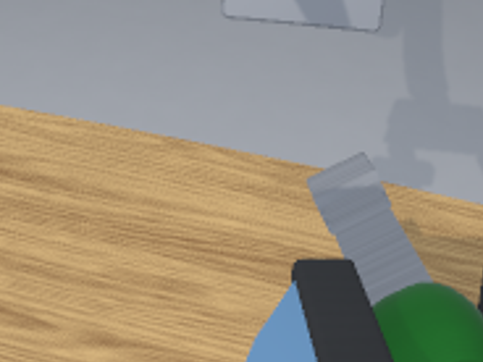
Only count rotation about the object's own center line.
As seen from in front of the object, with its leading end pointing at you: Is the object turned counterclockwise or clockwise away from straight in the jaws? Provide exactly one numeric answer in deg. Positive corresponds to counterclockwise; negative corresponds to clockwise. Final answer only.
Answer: -28.0
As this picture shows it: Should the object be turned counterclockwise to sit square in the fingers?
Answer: No
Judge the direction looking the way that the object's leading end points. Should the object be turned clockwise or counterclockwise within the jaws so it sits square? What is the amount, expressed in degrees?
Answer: Clockwise, 28.0 degrees
